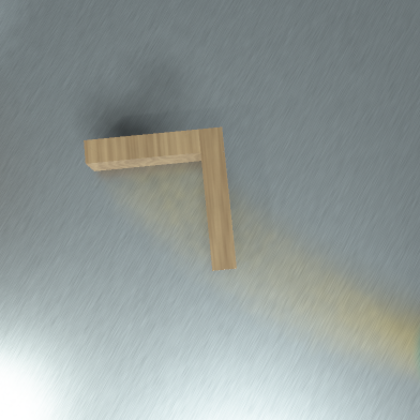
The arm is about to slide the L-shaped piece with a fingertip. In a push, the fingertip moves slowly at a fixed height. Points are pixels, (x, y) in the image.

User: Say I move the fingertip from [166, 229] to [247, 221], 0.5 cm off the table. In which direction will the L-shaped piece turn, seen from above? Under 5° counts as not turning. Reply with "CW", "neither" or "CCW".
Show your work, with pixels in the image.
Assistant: In the image, it goes mostly right.
The center of mass is at [184, 178].
The push's line passes below the center of mass.
Pushing right, below the center of mass, turns it counterclockwise.
Answer: CCW
